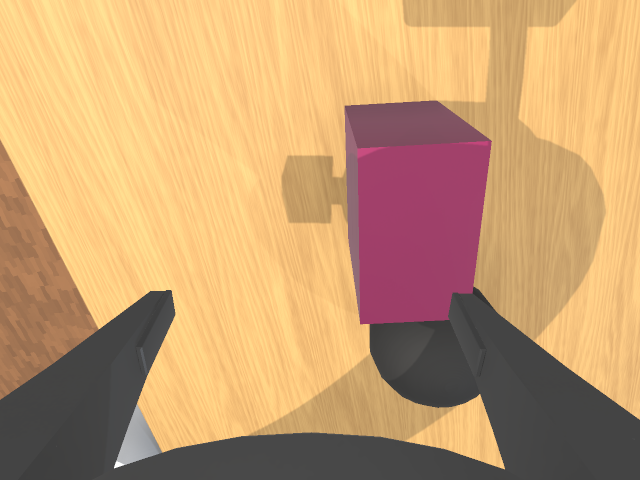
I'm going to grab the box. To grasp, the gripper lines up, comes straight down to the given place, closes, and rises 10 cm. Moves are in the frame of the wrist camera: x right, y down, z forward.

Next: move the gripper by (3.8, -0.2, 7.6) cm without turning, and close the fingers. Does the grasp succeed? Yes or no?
Yes

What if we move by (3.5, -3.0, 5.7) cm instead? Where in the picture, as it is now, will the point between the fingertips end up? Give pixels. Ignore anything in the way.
(394, 216)
